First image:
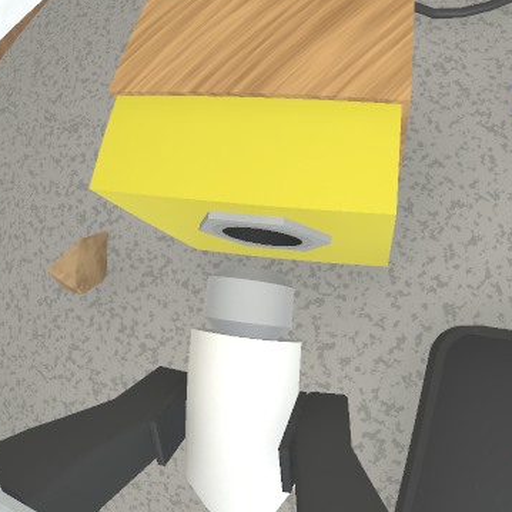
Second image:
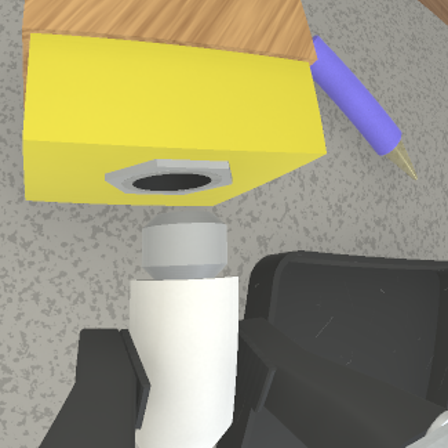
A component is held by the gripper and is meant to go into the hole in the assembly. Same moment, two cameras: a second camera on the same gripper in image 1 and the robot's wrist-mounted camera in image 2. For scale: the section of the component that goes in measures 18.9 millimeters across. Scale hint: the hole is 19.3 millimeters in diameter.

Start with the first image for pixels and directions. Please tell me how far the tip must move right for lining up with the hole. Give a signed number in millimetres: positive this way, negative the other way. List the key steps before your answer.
Tip at [252, 270], hole at [262, 237]
Gap along the axis ≈ 8.7 mm
Pushed straight in, it lands at [257, 231]
Its miss has a component of 5.3 px left
Scale that way ≈ 4.36 px/mm
Offset = 5.3 / 4.36 = 1.2 mm
Answer: +1.2
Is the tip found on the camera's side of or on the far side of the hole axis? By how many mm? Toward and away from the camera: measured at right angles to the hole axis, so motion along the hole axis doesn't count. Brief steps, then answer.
The first image: tip at [252, 270], hole at [262, 237]
The second image: tip at [183, 215], hole at [172, 183]
Let g be the gap along the axis, d the offset away from the first image's camera, and s the offset to the right in the first image
s ≈ -1.2 mm
In the first image it looks 7.5 mm out along the axis: 0.98 g + 0.19 d = 7.5
In the second image it looks 2.4 mm across the axis (right is positive): -0.59 d + 0.81 s = 2.4
Solving: g = 8.8 mm, d = -5.7 mm
Answer: Camera's side, 5.7 mm
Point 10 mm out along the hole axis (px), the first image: [257, 279]
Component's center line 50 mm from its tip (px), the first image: [240, 492]
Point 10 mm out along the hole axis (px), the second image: [173, 224]
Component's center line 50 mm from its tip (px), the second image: [176, 434]
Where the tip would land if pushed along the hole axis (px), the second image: [182, 177]
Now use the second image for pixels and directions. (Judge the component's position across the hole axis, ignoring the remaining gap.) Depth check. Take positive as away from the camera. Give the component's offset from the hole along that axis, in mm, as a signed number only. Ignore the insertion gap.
-5.4
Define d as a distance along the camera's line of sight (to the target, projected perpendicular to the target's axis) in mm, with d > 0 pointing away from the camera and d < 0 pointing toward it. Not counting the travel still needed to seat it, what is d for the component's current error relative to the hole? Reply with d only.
-5.4
